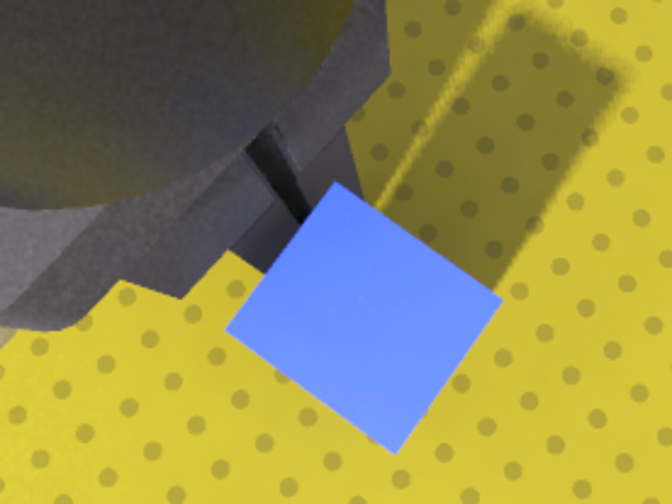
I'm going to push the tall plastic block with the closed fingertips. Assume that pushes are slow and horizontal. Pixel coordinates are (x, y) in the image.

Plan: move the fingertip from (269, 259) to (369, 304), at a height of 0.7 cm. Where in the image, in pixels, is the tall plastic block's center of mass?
(375, 328)

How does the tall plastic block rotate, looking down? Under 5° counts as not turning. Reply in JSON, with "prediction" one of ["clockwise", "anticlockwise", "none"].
{"prediction": "clockwise"}
